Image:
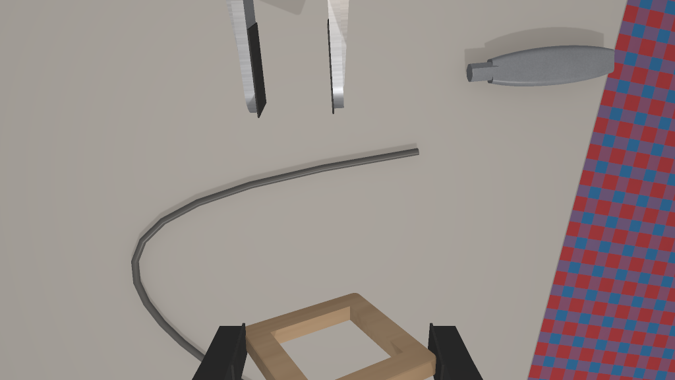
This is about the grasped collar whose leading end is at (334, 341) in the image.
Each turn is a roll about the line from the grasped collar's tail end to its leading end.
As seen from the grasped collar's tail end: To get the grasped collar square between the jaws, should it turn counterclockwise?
Yes

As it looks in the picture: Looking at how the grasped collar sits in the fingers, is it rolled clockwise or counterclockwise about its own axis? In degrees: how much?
Counterclockwise, 31°

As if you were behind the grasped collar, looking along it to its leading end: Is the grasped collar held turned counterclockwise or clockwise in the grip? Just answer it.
Clockwise
